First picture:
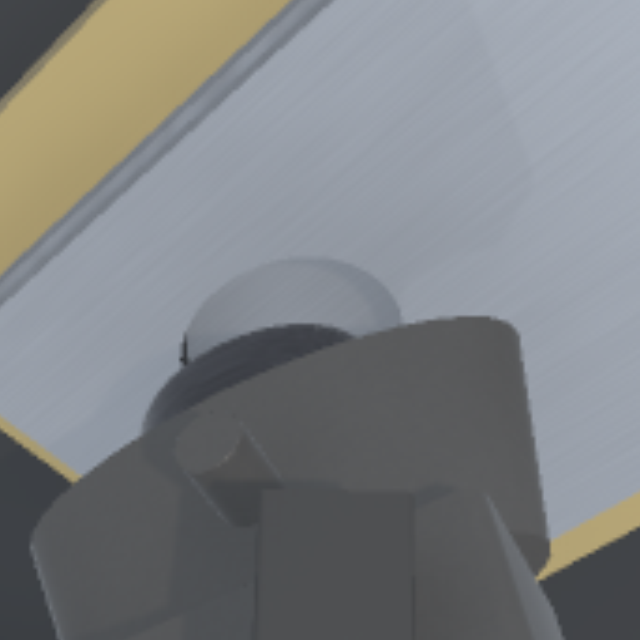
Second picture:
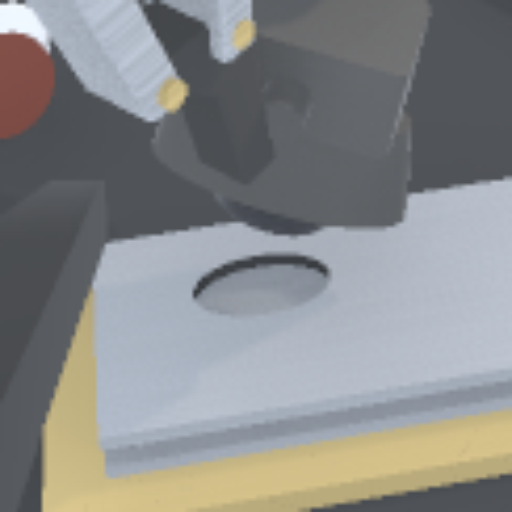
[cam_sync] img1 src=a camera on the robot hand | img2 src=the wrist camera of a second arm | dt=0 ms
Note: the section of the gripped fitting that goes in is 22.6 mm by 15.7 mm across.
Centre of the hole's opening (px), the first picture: [289, 350]
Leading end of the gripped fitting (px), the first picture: [257, 399]
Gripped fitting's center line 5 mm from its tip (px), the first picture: [266, 438]
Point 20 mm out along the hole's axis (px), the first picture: [250, 495]
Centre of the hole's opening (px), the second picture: [261, 284]
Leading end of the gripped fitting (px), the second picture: [274, 202]
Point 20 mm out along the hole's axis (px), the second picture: [248, 193]
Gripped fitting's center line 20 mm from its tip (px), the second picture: [289, 126]
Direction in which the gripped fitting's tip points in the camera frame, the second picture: [-0.17, 0.68, 0.71]
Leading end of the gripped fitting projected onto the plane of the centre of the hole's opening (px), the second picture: [282, 266]
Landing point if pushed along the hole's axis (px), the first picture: [285, 297]
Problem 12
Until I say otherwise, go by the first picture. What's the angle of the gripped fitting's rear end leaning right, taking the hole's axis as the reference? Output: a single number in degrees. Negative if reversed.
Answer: +20
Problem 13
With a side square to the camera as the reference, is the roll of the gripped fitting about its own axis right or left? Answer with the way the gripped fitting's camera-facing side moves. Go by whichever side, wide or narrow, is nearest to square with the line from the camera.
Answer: Left
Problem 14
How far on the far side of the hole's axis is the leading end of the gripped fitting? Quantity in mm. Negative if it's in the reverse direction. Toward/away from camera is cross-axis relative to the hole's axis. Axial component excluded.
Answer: -6.1
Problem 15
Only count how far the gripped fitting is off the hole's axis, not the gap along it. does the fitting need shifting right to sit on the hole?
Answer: yes
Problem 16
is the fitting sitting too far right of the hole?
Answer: no
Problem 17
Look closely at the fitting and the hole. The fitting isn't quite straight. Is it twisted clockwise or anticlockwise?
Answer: clockwise
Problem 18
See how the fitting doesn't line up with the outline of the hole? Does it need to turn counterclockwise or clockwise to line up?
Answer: counterclockwise
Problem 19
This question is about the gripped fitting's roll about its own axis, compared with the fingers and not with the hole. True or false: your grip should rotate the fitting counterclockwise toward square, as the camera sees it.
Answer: False
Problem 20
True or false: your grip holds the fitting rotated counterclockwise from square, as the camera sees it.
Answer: True
